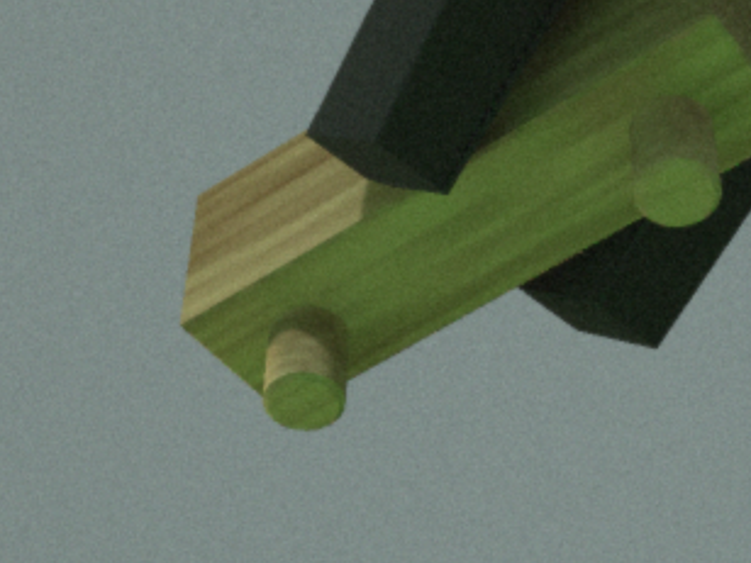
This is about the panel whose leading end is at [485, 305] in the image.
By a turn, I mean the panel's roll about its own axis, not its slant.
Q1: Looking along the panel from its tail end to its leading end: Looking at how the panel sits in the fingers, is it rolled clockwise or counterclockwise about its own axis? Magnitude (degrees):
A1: counterclockwise, 10 degrees
